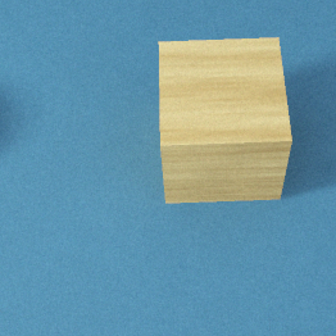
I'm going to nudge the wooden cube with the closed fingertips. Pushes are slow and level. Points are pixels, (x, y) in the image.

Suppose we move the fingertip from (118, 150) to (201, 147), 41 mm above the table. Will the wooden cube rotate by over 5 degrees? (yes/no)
yes
